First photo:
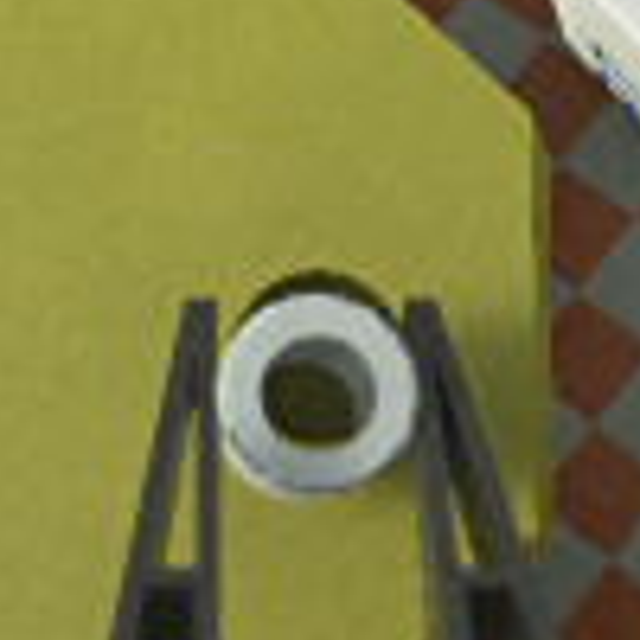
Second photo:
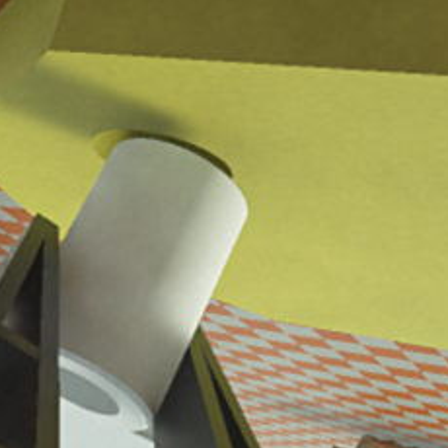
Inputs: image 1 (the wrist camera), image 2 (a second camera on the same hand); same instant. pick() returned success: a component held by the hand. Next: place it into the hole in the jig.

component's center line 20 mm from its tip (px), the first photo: (317, 395)
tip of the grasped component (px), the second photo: (177, 186)
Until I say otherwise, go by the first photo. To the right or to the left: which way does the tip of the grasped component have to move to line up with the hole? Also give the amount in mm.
right, 0.3 mm
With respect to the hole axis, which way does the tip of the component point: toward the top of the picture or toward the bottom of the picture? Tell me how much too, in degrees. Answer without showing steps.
up, 5°
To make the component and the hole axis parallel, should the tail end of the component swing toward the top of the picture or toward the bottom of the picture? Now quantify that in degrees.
up, 5°
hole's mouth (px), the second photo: (161, 160)
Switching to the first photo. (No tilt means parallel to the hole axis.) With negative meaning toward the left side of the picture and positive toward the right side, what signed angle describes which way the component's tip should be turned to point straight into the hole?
+14°
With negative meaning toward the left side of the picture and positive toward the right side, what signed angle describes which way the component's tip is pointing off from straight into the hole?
-14°
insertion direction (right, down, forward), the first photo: [0.25, 0.22, 0.94]
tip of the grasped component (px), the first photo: (303, 414)
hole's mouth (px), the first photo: (315, 356)
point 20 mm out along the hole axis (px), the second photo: (112, 354)
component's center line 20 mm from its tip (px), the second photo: (84, 369)
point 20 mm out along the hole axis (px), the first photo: (263, 309)
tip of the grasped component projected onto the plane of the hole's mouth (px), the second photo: (186, 149)
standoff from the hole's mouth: 3.9 mm
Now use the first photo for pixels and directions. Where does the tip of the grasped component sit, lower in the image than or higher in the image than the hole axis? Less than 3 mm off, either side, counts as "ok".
lower
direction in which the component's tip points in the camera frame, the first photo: [0.00, 0.14, 0.99]
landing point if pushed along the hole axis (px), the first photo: (312, 421)
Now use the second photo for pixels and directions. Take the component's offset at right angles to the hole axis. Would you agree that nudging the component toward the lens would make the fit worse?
Yes
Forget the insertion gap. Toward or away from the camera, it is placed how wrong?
Too much toward the camera
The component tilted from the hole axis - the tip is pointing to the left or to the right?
right
